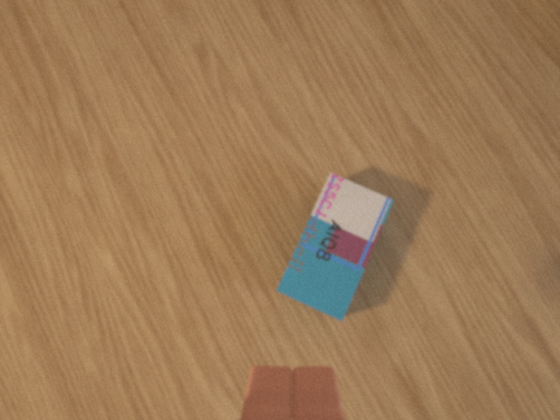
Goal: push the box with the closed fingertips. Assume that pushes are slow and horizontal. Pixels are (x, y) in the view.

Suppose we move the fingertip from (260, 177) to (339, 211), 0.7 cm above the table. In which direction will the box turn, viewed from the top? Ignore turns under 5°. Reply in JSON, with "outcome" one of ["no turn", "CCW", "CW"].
{"outcome": "CW"}
